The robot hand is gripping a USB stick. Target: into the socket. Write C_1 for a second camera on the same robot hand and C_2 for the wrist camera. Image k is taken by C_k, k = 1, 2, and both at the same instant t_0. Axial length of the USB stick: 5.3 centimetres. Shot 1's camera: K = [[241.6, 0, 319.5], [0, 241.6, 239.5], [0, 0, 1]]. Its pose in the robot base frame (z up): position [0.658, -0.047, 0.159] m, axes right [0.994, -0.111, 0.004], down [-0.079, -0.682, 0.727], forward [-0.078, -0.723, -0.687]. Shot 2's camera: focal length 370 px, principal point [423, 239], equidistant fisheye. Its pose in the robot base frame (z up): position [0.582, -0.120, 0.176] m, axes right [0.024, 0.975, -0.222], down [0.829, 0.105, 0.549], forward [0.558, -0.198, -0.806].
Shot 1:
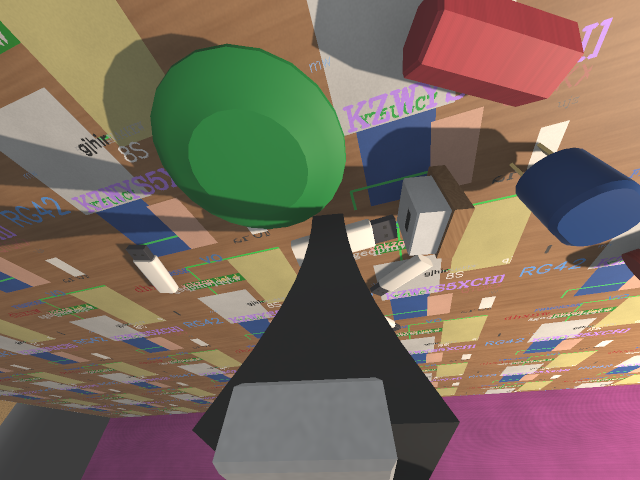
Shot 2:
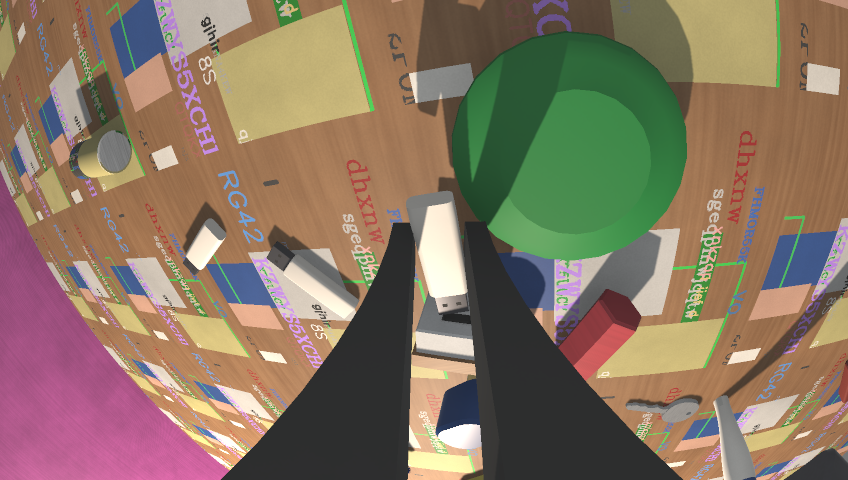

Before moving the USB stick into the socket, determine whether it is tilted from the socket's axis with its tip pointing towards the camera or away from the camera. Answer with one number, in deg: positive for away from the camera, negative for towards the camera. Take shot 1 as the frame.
-1
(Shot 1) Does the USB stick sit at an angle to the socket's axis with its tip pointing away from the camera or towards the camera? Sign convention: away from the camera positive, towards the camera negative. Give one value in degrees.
-1
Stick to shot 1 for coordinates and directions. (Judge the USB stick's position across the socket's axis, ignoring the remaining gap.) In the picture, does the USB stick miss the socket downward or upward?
It misses downward in the picture.
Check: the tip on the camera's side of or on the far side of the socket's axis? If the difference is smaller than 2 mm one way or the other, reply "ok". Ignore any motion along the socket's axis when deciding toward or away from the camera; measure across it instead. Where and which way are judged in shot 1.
ok
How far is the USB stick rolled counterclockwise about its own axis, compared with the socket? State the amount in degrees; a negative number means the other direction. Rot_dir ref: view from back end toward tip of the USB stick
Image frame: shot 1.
12
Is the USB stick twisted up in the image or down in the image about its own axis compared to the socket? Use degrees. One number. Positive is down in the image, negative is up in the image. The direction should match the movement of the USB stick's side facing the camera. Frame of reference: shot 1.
-12
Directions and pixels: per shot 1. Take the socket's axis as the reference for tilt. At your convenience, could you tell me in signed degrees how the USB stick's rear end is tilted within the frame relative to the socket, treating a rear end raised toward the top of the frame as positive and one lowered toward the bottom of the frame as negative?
-11°
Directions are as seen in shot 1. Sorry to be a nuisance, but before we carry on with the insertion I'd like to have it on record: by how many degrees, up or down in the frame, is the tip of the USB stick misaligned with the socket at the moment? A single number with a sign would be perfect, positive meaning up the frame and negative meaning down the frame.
+11°
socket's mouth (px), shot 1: [407, 220]
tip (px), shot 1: [395, 226]
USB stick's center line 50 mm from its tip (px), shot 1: [300, 252]
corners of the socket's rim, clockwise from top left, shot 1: [408, 207], [411, 214], [407, 233], [404, 226]
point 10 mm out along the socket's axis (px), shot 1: [387, 222]
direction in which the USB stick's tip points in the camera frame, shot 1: [0.96, -0.27, -0.10]
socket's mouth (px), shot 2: [457, 318]
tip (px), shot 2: [453, 309]
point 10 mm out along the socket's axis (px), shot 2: [458, 300]
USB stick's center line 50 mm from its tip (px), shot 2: [431, 207]
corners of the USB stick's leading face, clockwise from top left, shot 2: [438, 307], [468, 303], [468, 311], [439, 315]
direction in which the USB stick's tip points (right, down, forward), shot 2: [0.19, 0.76, 0.62]
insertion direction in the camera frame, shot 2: [0.02, 0.83, 0.56]
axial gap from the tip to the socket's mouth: 6 mm
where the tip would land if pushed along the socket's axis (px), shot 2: [453, 319]
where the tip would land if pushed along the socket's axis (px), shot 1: [407, 225]
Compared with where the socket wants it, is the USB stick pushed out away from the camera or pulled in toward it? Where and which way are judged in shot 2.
Pulled in
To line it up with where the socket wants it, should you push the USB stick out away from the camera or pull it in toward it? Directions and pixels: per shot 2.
Push out
